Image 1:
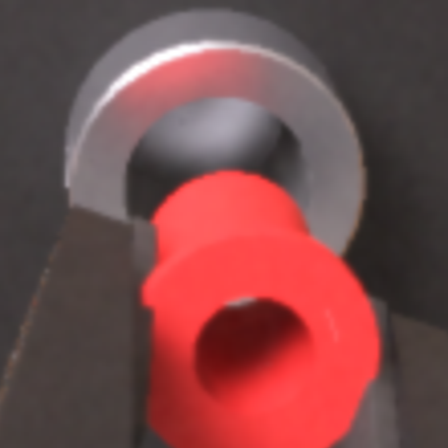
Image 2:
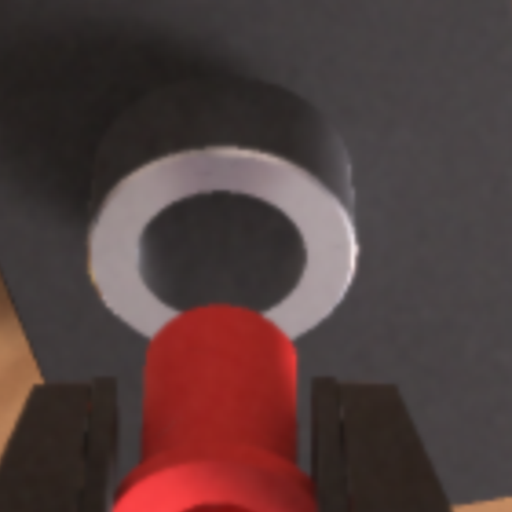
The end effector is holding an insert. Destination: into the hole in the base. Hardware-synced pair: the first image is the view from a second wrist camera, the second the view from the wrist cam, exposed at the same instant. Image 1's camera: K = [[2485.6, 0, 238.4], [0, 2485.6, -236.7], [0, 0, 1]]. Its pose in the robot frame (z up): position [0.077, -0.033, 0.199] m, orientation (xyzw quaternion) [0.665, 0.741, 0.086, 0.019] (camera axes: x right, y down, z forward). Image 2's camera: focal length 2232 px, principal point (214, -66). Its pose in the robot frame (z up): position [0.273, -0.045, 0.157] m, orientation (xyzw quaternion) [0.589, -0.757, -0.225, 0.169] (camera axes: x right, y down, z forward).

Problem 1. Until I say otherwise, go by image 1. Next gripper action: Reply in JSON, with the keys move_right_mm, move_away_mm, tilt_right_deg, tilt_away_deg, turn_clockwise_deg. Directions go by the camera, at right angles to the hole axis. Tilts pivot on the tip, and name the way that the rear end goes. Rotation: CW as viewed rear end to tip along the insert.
{"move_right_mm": 0.3, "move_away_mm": -0.4, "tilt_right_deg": 0, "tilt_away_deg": 0, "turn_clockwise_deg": 0}
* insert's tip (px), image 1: (229, 253)
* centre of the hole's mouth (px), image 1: (217, 188)
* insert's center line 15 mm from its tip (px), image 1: (247, 326)
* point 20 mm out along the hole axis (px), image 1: (238, 273)
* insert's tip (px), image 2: (220, 362)
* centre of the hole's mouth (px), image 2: (221, 257)
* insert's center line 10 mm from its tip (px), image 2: (219, 446)
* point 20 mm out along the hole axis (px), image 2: (219, 414)
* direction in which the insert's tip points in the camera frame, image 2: [0.01, -0.54, 0.84]
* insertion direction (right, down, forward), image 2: [0.01, -0.54, 0.84]
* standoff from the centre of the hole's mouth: 14.3 mm
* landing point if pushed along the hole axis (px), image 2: (221, 252)
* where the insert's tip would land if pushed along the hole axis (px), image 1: (215, 193)
